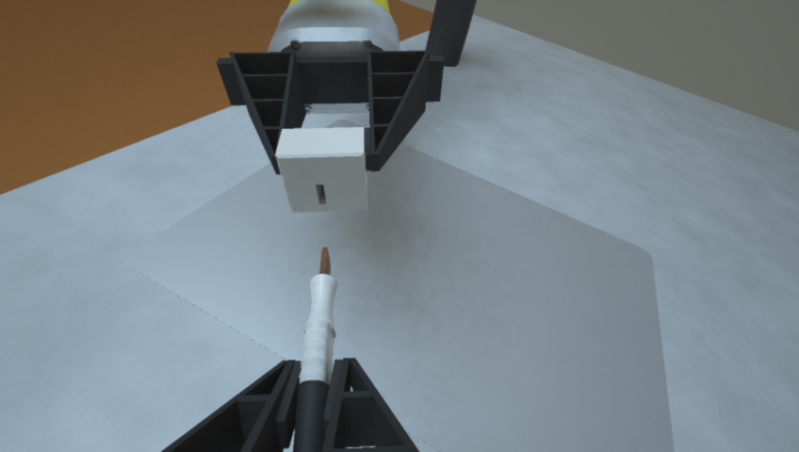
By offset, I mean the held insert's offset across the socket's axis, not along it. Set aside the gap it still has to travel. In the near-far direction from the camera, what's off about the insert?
It's too near the camera.
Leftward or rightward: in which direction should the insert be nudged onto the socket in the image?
Leftward
